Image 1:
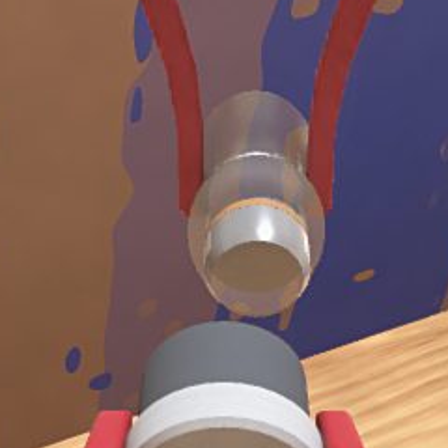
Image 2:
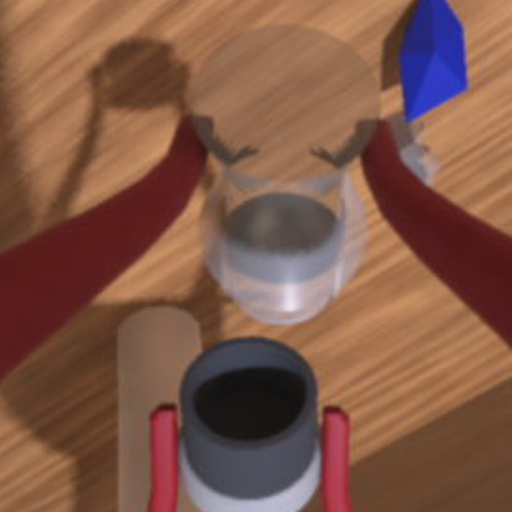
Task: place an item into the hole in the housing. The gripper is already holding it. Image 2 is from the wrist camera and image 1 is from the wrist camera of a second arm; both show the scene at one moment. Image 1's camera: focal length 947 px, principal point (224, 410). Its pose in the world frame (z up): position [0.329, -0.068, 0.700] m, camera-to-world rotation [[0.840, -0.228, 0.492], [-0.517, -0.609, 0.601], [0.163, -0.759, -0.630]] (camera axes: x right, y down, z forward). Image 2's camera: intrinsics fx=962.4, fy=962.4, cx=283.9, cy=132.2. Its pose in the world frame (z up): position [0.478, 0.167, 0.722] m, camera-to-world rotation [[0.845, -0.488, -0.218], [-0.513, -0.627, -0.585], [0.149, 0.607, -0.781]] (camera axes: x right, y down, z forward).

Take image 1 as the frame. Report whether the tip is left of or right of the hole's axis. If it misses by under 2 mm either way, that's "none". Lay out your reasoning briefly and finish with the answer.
Tip at (257, 280), hole at (223, 387)
Gap along the axis ≈ 31.3 mm
Pushed straight in, it lands at (262, 384)
Its miss has a component of 38.3 px right
Scale that way ≈ 6.07 px/mm
Offset = 38.3 / 6.07 = 6.3 mm
=> right

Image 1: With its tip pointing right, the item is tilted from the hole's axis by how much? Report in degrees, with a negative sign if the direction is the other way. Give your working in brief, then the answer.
Tip at (257, 280)
30 mm back along its center line: (255, 197)
If it were straight, that would be at (253, 202)
The difference has a component of 1.8 px right
At about 4.7 px/mm, that's 1.8 / 4.7 = 0.4 mm
Its back end leans asin(0.4 / 30) = 1° that way, so its tip points left
=> -1

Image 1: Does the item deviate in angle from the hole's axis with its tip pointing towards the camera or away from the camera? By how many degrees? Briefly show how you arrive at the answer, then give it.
Tip at (257, 280)
30 mm back along its center line: (255, 197)
If it were straight, that would be at (253, 202)
The difference has a component of 5.6 px towards the camera
At about 4.23 px/mm, that's 5.6 / 4.23 = 1.3 mm
Its back end leans asin(1.3 / 30) = 2° that way, so its tip points away from the camera
=> 2° away
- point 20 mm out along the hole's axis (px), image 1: (223, 316)
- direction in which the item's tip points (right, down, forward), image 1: [-0.01, 0.69, -0.73]
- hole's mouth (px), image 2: (248, 389)
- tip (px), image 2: (281, 283)
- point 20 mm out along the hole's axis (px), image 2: (246, 323)
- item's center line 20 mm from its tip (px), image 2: (283, 203)
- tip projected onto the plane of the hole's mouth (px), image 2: (280, 392)
